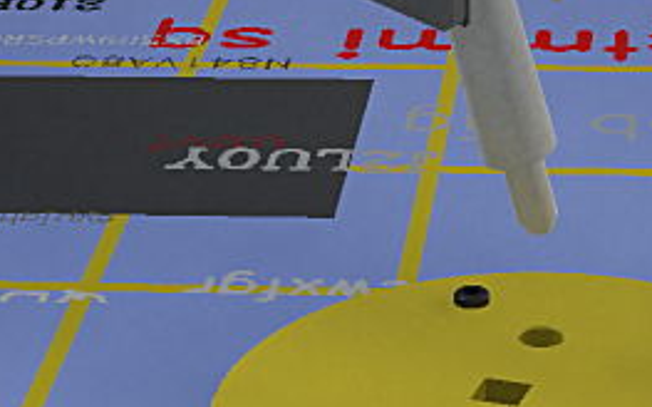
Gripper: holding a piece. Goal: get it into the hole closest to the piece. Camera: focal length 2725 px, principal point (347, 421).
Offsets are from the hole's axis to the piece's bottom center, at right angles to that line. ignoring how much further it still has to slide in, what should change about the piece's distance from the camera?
make it farther

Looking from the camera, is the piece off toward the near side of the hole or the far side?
Near side

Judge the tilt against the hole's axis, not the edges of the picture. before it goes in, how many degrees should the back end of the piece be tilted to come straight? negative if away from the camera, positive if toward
-7°

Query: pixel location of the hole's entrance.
(541, 336)

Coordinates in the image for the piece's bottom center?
(540, 228)

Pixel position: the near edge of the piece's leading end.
(541, 234)

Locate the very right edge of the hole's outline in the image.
(564, 336)

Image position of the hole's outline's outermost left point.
(518, 336)

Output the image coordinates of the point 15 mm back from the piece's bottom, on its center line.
(507, 109)

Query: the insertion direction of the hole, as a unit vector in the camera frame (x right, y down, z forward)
[0.03, 0.89, 0.46]

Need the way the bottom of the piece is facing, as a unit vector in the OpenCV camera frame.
[0.27, 0.80, 0.53]

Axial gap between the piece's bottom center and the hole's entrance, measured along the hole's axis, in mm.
15 mm

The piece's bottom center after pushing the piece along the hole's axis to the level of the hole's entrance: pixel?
(540, 350)

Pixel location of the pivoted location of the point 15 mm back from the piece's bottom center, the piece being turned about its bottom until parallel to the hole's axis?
(541, 99)

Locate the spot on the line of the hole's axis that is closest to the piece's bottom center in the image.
(541, 215)
